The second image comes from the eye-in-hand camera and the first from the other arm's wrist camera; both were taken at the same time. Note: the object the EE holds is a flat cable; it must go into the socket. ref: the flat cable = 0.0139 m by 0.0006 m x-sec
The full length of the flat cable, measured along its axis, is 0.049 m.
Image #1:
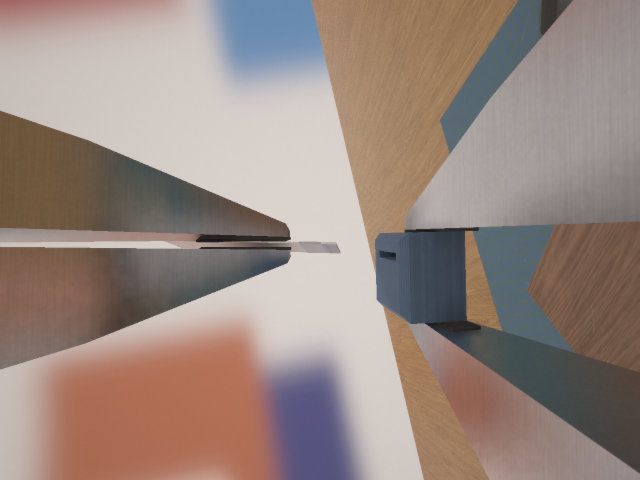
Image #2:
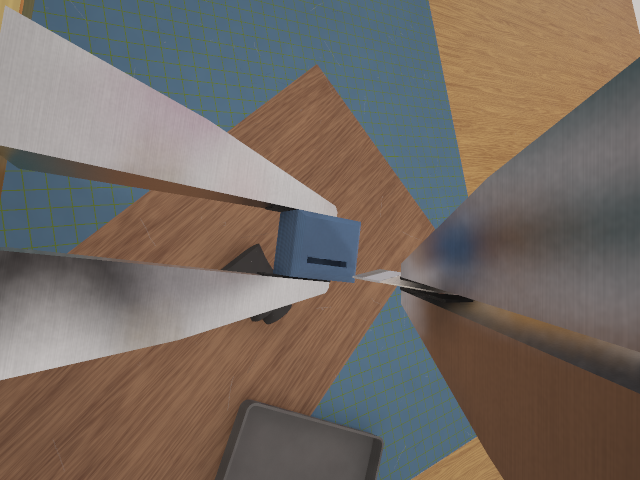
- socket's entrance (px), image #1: (386, 255)
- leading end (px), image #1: (338, 248)
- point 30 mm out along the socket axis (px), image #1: (273, 259)
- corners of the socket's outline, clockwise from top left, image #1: (378, 250), (395, 253), (395, 261), (378, 257)
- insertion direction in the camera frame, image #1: [0.99, -0.04, 0.11]
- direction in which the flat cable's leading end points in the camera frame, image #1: [0.99, 0.02, -0.15]
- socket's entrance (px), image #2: (327, 262)
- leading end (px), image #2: (366, 273)
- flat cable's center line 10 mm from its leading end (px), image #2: (393, 277)
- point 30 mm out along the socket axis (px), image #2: (387, 267)
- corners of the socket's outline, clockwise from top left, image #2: (307, 256), (346, 261), (346, 267), (307, 262)
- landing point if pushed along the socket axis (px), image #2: (345, 271)
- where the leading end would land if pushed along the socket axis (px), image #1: (378, 246)

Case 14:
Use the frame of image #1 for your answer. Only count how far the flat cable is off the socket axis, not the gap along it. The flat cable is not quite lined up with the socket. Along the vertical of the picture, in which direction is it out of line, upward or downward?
Upward

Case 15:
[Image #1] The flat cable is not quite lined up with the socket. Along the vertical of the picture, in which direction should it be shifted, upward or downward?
Downward

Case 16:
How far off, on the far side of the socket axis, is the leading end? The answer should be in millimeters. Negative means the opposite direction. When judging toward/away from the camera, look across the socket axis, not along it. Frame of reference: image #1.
7.4

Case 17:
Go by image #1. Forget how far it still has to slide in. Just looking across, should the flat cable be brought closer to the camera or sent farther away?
closer

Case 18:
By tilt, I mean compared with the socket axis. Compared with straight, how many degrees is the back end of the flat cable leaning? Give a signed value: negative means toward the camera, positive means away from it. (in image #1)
+15°

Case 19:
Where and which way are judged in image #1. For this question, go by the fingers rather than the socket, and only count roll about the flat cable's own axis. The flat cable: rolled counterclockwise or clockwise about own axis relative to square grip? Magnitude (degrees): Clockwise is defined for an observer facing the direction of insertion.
counterclockwise, 6°

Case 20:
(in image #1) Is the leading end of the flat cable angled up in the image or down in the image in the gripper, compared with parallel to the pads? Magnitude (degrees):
down, 4°

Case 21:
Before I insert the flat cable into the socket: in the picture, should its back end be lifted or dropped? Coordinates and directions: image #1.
Dropped

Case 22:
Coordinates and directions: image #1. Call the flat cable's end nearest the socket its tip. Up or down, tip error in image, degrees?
Down 3°

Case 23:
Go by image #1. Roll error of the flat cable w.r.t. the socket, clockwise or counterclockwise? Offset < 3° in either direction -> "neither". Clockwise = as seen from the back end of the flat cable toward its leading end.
counterclockwise
